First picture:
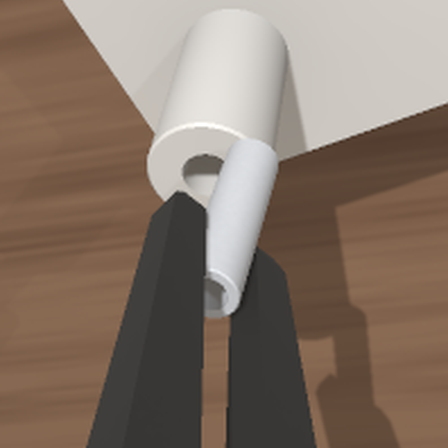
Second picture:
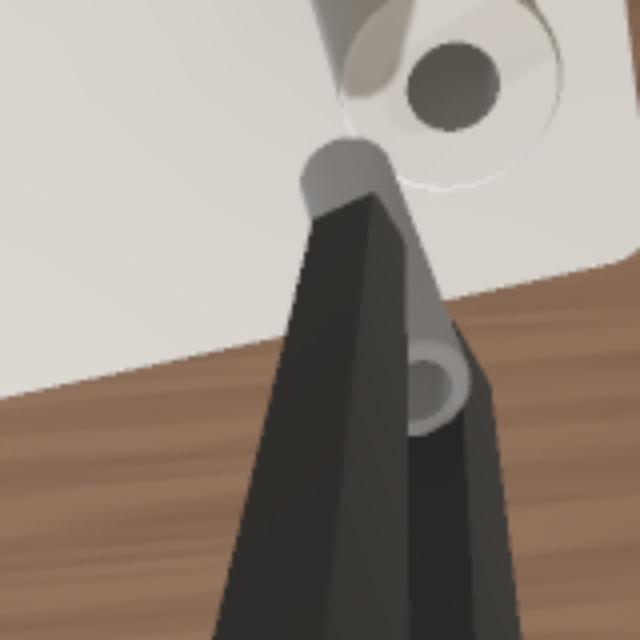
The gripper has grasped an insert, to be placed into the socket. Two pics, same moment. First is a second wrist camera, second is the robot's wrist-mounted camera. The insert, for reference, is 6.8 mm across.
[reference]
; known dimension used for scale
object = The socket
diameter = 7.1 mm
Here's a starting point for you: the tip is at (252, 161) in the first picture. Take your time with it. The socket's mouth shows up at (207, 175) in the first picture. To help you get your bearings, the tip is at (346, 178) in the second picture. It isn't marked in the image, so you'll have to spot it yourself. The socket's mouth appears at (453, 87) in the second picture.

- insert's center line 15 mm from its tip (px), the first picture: (225, 241)
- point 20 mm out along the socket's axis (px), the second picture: (511, 218)
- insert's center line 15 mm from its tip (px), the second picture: (389, 307)
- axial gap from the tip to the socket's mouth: 5 mm
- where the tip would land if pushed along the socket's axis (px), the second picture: (338, 149)
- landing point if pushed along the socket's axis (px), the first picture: (256, 137)
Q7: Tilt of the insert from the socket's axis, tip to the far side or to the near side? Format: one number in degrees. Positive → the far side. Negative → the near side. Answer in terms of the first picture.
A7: +3
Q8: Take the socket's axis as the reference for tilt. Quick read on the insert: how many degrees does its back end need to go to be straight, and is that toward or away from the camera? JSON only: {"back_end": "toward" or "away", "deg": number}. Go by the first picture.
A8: {"back_end": "away", "deg": 3}
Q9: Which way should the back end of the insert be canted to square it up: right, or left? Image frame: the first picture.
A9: It should be canted right.
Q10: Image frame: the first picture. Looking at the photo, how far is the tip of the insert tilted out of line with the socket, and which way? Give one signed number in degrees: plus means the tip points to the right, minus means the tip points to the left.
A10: 5°
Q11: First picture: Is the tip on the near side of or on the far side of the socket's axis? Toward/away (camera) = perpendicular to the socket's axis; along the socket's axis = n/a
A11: near side
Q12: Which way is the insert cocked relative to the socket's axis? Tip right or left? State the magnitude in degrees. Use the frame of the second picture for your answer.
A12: left, 1°
